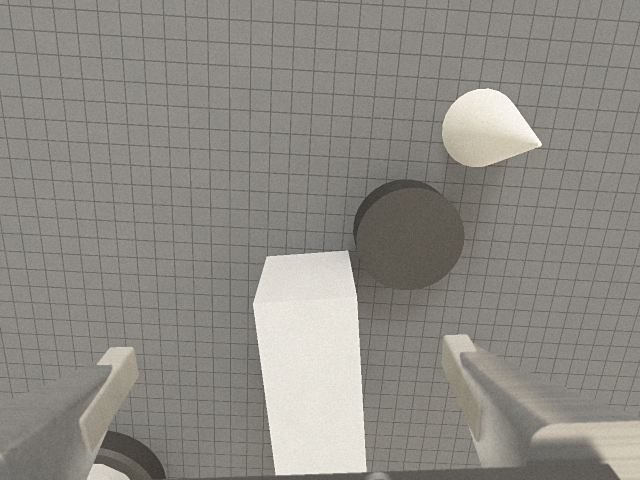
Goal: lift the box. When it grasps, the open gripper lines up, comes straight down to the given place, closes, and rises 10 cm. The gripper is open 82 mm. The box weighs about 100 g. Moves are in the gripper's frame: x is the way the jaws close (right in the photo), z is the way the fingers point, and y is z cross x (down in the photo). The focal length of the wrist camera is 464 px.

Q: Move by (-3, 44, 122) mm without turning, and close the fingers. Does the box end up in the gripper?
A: Yes.

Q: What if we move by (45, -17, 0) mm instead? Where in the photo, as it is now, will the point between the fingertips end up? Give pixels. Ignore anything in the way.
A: (460, 291)

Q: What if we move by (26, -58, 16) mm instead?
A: (379, 124)
